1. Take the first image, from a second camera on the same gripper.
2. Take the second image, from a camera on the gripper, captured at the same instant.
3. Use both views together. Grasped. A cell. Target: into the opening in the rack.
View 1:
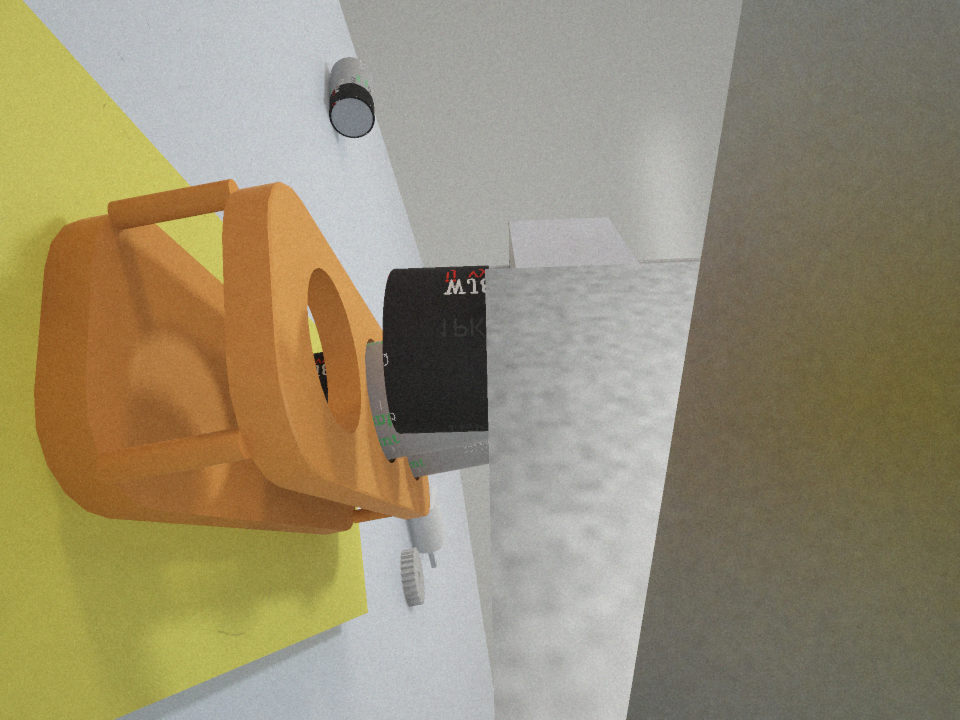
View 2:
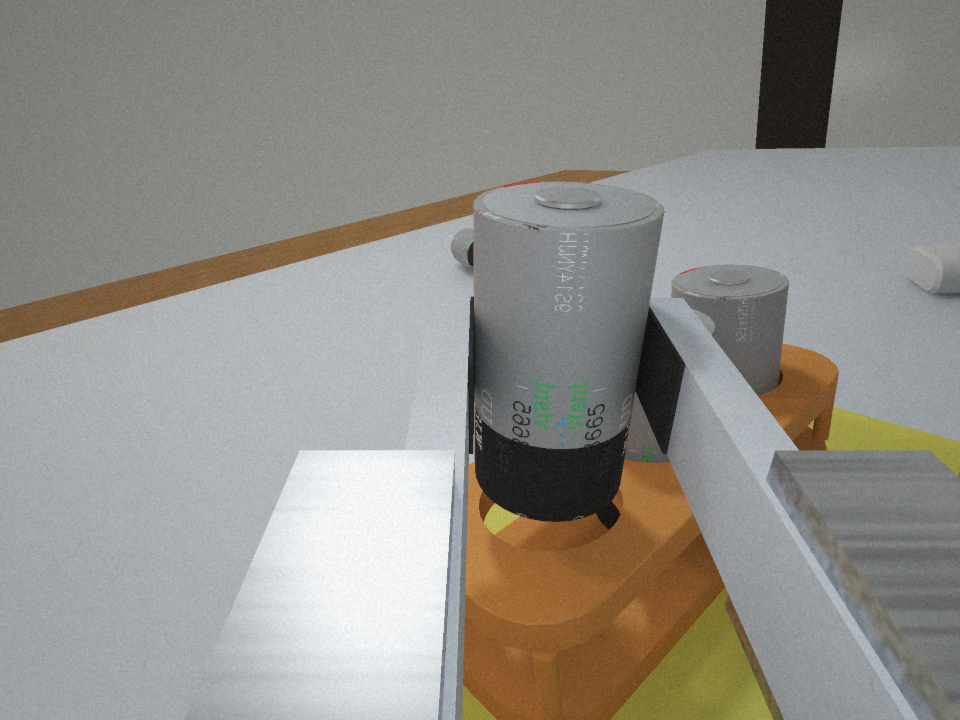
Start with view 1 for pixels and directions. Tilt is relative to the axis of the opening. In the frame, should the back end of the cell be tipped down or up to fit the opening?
up
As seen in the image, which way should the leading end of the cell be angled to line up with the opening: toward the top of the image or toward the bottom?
bottom
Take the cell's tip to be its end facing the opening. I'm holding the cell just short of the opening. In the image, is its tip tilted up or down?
Up
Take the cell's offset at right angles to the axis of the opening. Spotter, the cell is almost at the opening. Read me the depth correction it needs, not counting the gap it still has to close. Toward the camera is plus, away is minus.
-5 mm
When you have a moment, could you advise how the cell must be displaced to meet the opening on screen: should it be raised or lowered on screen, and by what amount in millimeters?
Raised, 2 mm
